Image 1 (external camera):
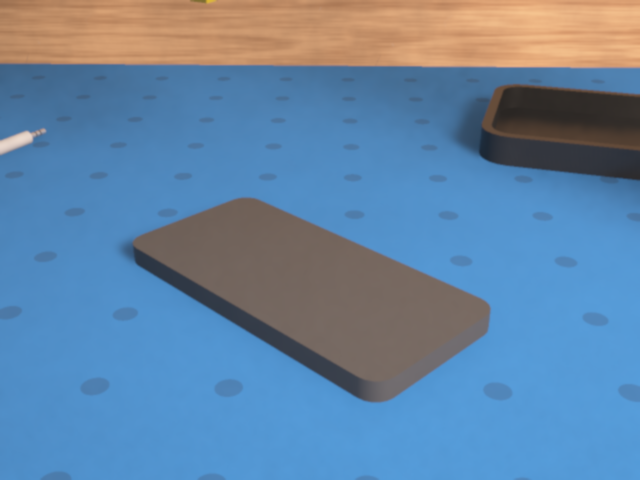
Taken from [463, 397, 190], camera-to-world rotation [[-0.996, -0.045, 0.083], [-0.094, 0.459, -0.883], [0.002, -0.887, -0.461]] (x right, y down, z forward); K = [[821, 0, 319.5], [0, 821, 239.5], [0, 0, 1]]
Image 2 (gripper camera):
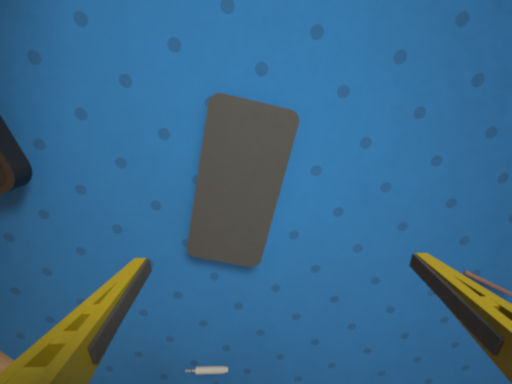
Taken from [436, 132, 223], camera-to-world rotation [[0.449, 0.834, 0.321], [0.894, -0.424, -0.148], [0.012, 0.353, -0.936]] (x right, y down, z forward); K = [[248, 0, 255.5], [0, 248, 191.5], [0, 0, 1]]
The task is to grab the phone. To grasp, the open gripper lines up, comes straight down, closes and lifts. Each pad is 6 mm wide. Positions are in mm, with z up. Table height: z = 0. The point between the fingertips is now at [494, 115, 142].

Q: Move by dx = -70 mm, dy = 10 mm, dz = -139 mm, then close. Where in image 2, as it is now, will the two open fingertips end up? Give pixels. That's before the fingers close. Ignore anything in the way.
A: [176, 89] and [300, 87]

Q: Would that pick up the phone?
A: No
